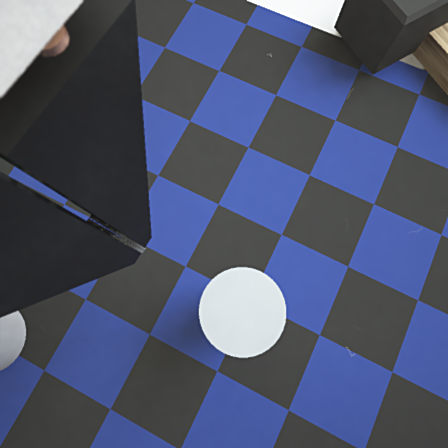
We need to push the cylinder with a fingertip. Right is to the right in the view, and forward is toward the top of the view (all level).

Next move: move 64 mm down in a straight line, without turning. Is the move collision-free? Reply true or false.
true
